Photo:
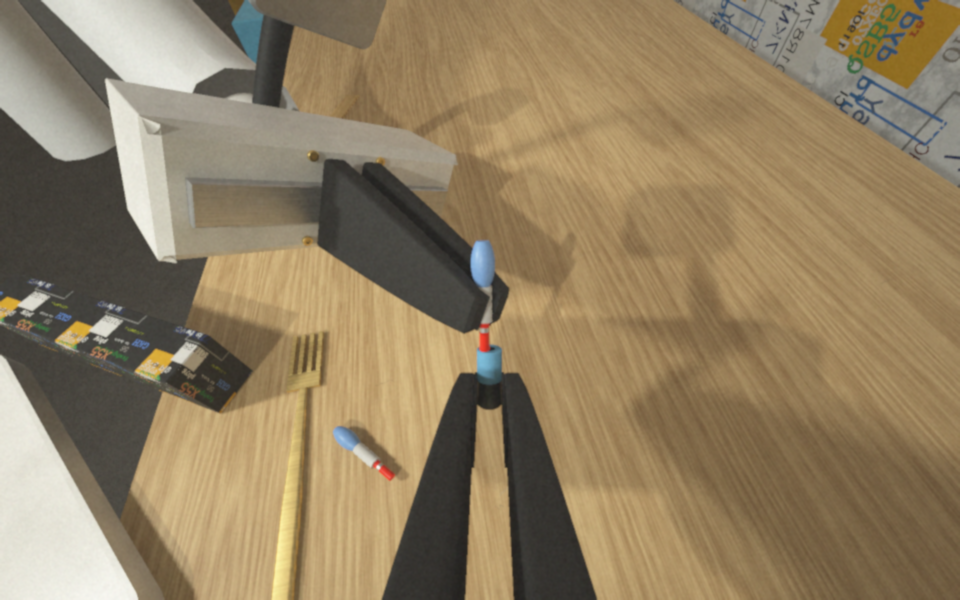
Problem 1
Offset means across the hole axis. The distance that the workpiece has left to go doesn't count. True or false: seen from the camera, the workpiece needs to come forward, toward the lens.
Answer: False

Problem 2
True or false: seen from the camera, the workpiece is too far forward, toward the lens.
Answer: True

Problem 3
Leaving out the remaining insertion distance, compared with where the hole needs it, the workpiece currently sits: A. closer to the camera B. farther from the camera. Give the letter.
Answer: A

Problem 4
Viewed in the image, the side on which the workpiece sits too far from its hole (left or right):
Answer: Left

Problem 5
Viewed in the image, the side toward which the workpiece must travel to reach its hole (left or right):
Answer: Right
